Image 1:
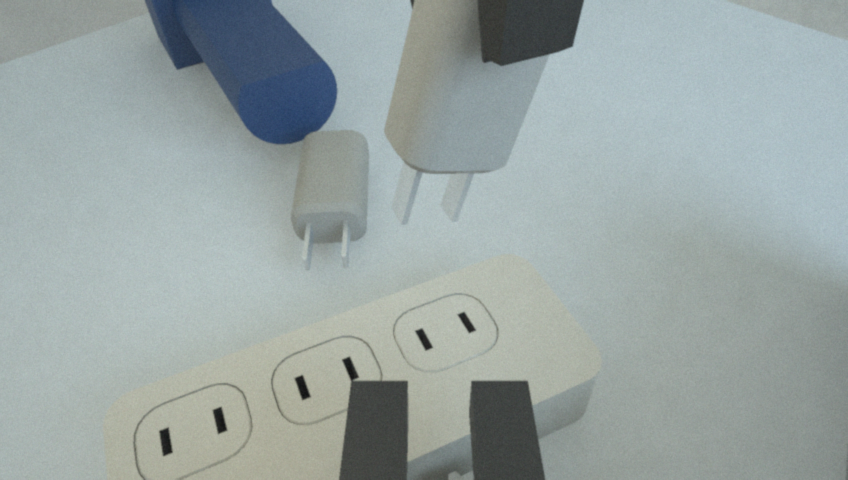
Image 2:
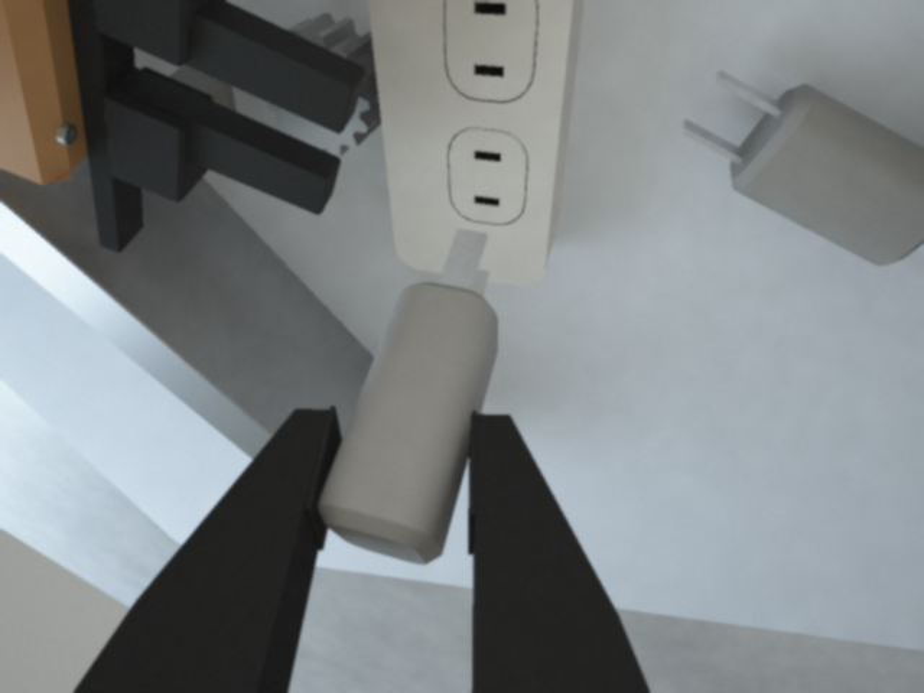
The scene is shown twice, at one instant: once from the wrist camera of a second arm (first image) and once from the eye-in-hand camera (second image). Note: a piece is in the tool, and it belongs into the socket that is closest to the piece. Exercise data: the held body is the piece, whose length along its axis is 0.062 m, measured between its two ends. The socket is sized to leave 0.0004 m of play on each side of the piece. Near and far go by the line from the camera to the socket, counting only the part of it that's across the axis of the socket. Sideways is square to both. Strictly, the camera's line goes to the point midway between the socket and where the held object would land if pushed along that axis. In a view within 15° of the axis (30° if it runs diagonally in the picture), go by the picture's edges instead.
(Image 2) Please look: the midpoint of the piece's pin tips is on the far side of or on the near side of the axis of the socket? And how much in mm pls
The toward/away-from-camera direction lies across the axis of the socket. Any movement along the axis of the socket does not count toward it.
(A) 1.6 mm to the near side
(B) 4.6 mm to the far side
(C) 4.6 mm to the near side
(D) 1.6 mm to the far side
C

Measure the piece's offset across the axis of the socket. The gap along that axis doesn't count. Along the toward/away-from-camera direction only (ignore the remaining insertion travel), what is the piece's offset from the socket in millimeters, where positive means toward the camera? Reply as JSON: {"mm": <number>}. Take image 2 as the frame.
{"mm": 4.6}

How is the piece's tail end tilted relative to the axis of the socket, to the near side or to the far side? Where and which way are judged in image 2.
Far side

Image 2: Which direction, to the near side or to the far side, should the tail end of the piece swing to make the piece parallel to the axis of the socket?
Near side
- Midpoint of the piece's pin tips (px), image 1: [423, 215]
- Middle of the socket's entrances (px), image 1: [445, 330]
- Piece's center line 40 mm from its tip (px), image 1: [476, 48]
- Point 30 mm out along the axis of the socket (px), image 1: [444, 254]
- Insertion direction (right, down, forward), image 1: [0.03, 0.69, 0.73]
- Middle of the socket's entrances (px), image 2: [486, 179]
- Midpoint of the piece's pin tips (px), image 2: [474, 251]
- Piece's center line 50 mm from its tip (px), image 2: [401, 473]
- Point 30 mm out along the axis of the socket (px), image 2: [453, 237]
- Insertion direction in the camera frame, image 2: [0.28, -0.65, 0.70]
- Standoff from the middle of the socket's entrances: 37.3 mm
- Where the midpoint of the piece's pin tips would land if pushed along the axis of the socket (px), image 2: [512, 175]
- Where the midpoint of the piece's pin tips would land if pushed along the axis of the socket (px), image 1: [428, 314]

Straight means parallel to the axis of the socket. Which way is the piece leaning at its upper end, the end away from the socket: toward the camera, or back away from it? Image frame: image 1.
Back away from it

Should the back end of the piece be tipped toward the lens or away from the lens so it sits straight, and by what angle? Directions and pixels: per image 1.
Toward the lens, 8°
